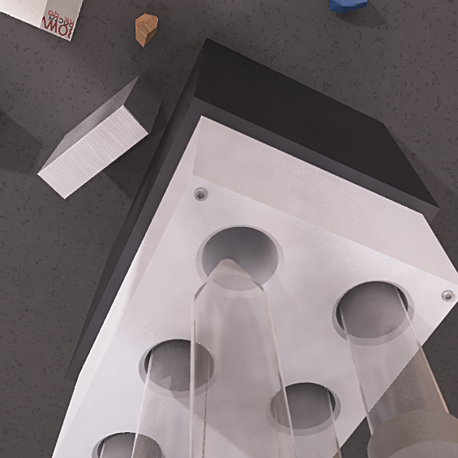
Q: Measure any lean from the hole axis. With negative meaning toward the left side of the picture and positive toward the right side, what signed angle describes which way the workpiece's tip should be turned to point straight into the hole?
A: +4°

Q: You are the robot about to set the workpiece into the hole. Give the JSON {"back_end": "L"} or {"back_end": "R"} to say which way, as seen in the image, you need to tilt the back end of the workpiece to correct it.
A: {"back_end": "L"}

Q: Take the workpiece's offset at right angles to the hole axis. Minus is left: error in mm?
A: -5 mm

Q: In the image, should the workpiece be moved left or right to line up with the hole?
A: Right

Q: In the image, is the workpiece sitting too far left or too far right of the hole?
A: Left

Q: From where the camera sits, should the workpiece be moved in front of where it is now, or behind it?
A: behind

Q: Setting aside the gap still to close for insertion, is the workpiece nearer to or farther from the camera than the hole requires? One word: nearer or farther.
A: nearer

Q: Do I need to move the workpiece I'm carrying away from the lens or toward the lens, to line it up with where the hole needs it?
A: I need to move it away from the lens.
